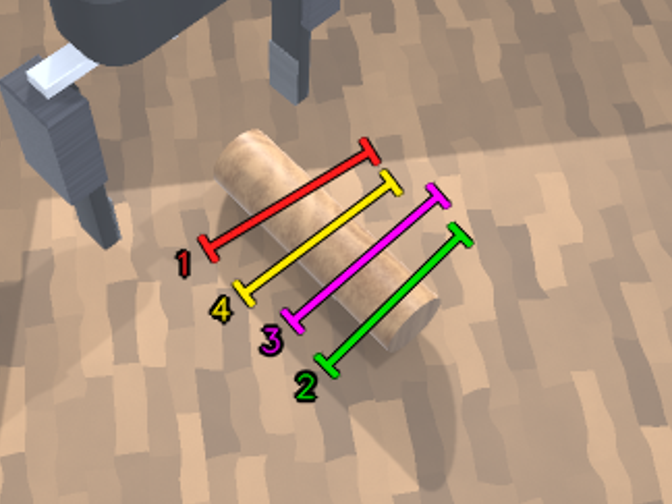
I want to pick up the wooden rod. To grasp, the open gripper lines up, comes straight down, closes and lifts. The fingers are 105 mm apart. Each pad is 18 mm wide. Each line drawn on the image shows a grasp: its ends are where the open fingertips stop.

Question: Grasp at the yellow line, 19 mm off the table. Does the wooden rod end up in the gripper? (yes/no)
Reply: yes
